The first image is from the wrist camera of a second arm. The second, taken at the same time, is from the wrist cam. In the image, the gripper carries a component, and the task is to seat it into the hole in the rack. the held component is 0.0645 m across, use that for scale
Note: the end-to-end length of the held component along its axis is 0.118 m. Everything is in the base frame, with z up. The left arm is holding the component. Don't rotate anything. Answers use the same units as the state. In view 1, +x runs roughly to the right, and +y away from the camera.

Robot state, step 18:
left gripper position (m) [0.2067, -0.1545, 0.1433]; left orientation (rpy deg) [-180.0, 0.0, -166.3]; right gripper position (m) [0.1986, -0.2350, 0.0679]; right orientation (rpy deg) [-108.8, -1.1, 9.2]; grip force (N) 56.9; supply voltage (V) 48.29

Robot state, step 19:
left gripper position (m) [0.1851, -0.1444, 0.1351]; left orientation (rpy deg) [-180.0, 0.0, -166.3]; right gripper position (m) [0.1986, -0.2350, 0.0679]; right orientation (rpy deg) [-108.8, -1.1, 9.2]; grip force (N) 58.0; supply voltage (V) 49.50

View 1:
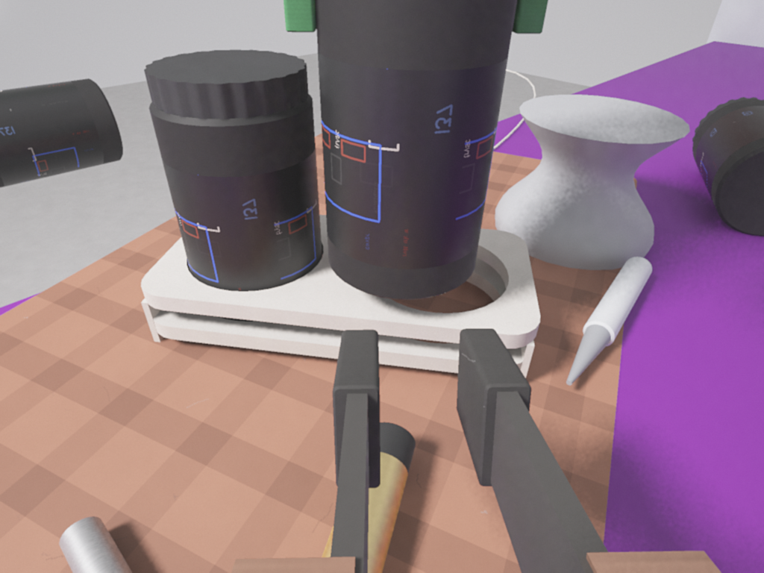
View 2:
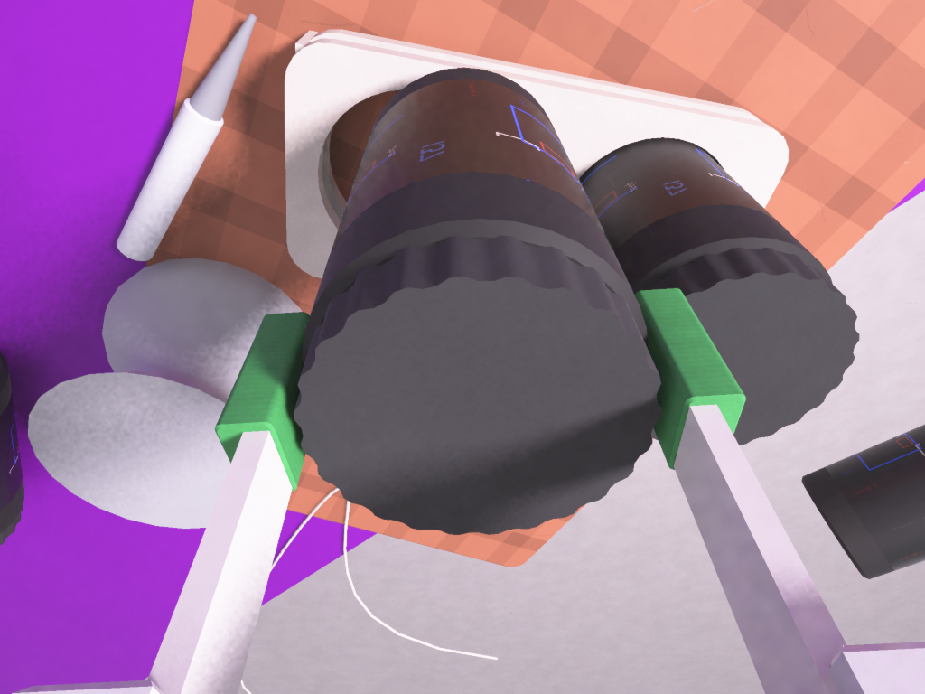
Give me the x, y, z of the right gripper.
[0.1986, -0.2350, 0.0679]

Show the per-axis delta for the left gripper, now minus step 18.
[-0.0216, 0.0101, -0.0082]

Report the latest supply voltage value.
49.50 V

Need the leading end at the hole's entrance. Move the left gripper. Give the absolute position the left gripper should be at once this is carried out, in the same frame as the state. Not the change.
[0.2018, -0.1306, 0.1219]
